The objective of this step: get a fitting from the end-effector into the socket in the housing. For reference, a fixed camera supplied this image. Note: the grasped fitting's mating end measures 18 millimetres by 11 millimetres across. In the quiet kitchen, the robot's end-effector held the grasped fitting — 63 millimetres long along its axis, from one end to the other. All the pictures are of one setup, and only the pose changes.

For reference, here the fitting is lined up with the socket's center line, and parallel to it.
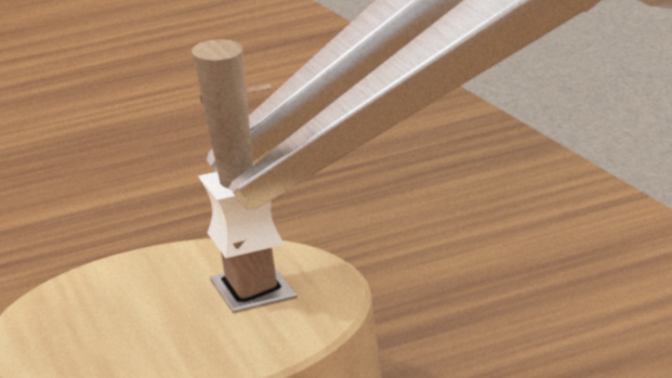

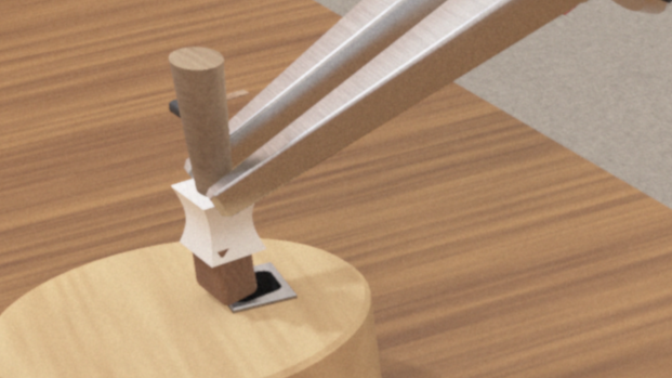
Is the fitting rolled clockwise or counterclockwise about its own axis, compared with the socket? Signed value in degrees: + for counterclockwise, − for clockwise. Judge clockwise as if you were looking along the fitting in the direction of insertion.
11

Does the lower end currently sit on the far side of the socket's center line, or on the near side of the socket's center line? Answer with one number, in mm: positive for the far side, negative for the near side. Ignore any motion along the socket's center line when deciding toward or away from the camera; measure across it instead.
-3.0

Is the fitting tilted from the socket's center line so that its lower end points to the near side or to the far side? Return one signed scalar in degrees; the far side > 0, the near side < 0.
3

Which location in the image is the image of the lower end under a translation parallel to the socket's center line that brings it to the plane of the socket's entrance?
(229, 292)

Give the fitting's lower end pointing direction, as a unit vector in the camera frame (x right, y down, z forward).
[0.08, 0.90, 0.42]

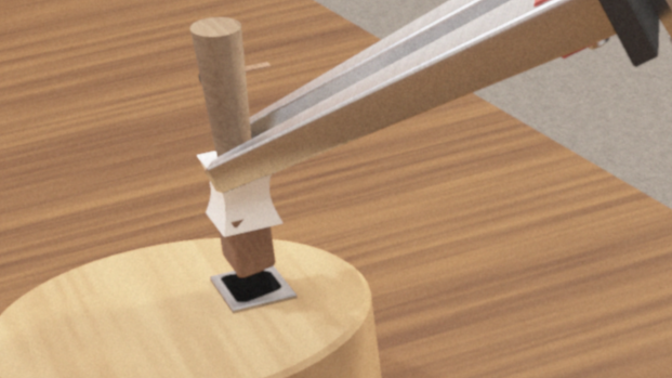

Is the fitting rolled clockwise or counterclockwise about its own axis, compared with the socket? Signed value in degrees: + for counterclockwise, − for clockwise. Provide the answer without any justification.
0

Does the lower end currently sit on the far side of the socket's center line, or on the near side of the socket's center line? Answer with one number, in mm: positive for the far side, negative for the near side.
-0.8

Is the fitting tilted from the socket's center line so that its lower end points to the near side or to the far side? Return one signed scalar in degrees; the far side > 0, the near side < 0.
0

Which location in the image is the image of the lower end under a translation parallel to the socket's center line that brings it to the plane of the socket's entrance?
(254, 285)

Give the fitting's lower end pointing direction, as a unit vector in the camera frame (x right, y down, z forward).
[0.10, 0.92, 0.37]

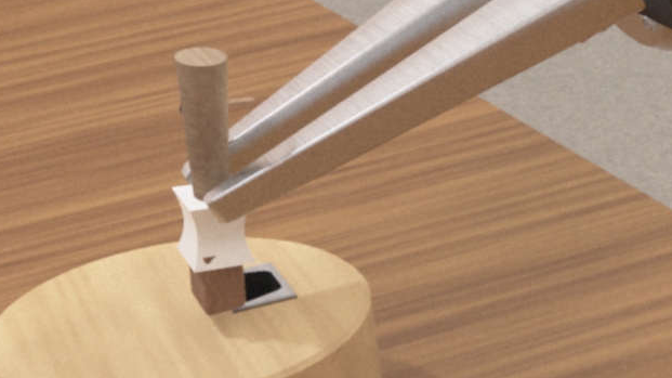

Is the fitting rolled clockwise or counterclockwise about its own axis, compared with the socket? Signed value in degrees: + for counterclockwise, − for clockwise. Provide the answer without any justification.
0

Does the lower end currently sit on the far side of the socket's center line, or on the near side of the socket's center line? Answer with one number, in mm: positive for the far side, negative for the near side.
-15.3

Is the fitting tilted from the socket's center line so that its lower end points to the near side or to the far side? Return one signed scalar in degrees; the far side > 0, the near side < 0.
-2

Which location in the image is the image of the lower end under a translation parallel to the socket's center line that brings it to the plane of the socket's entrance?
(221, 313)

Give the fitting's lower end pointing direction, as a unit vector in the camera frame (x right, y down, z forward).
[0.03, 0.94, 0.34]

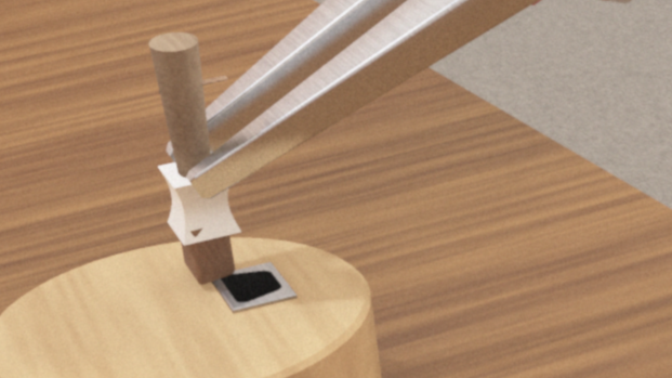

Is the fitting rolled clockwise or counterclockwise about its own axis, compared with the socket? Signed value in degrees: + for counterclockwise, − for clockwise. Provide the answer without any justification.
0

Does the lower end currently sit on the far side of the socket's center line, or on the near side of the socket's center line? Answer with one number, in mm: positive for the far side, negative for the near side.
13.5

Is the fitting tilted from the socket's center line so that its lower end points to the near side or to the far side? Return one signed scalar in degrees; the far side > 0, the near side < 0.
0

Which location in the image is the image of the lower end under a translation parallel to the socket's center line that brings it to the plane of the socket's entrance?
(211, 270)

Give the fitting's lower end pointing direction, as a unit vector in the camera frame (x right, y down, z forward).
[0.11, 0.92, 0.37]

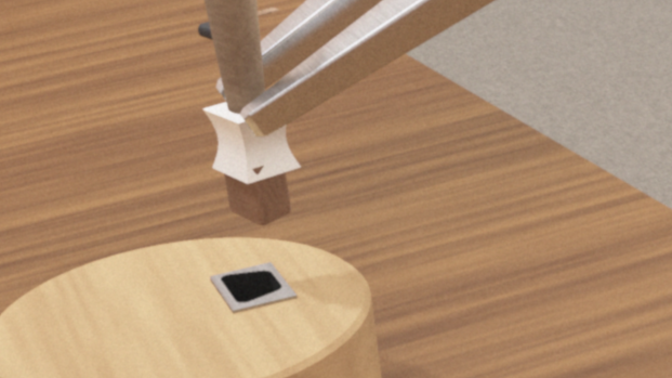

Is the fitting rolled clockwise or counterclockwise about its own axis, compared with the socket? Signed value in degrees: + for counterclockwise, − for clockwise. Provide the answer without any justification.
14

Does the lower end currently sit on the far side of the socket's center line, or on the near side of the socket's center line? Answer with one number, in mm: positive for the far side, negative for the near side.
1.3

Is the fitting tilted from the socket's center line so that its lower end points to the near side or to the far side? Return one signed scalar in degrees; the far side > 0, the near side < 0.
-2

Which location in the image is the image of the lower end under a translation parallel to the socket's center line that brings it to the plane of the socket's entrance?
(272, 279)

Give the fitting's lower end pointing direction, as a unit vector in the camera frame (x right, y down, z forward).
[0.11, 0.93, 0.34]

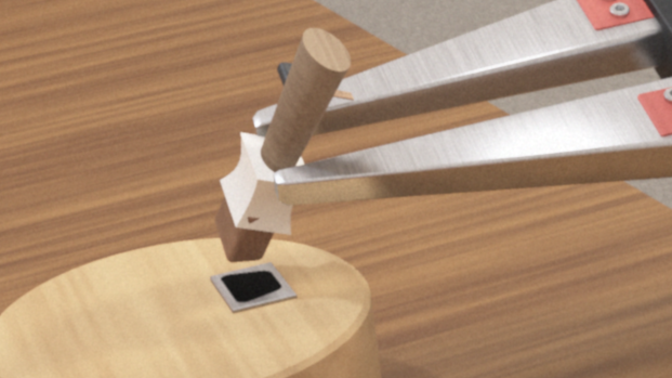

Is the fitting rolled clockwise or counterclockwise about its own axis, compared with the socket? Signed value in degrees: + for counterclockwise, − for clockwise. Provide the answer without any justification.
0

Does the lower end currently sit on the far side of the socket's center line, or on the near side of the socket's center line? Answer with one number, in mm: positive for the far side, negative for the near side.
9.8

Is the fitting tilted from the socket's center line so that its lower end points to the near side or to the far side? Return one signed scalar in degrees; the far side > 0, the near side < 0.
17

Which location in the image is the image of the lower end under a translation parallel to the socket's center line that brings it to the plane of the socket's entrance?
(243, 271)

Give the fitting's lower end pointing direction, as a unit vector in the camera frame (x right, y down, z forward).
[-0.39, 0.76, 0.52]

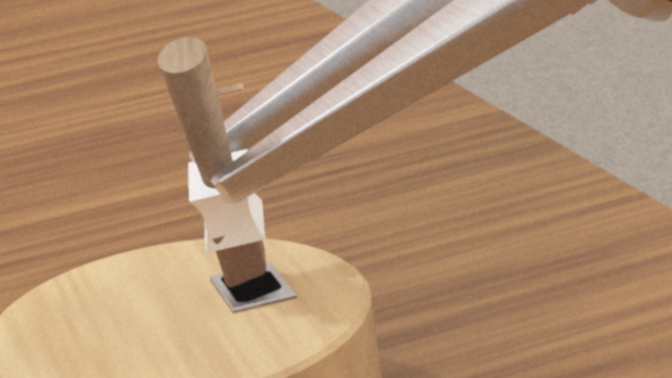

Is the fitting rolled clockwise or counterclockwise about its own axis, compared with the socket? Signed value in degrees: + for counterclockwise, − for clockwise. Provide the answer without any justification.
-15

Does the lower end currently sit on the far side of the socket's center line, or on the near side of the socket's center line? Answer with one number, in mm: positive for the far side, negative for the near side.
4.3

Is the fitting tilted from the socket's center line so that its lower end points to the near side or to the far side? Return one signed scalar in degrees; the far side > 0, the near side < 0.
10

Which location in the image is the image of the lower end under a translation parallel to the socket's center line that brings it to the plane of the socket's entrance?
(248, 278)

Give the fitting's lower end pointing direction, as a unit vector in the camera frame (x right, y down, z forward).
[0.19, 0.82, 0.53]
